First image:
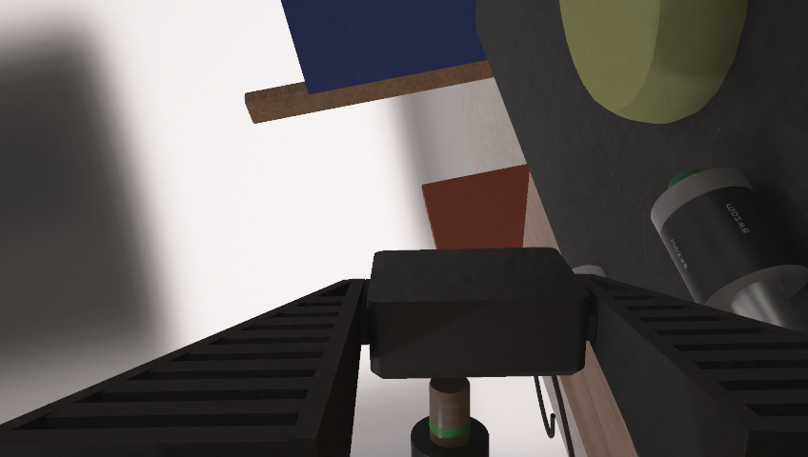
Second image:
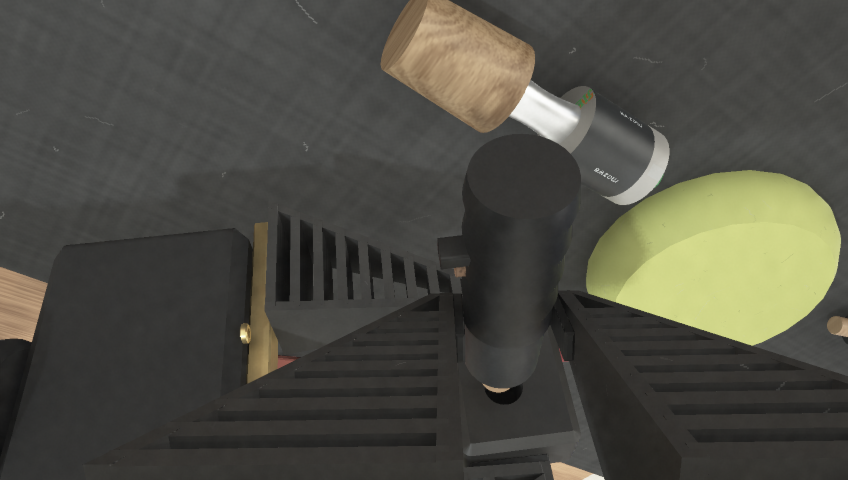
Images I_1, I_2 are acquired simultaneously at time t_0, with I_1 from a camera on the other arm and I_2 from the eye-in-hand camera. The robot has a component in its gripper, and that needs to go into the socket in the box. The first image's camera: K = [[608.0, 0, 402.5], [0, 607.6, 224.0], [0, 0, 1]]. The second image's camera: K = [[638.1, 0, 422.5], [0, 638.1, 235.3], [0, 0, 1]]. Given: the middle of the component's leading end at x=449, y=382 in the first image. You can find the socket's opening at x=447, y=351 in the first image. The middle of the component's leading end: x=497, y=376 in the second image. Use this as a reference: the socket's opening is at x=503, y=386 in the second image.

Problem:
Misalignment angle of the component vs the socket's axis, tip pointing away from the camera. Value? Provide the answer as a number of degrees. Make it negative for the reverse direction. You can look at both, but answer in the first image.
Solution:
0.0

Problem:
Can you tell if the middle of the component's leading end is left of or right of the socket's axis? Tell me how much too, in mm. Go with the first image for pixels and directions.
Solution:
right, 0.3 mm

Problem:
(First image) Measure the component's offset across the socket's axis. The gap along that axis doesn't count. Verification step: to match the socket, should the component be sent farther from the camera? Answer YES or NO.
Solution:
YES

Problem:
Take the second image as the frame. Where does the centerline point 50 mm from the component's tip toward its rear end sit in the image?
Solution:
x=513, y=253

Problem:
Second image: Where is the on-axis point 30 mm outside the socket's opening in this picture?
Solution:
x=512, y=326

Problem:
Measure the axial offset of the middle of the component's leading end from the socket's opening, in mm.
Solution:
5.8 mm

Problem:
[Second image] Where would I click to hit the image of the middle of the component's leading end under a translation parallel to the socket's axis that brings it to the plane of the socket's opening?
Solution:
x=496, y=386

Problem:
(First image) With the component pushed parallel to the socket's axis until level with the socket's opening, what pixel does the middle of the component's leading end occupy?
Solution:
x=449, y=355
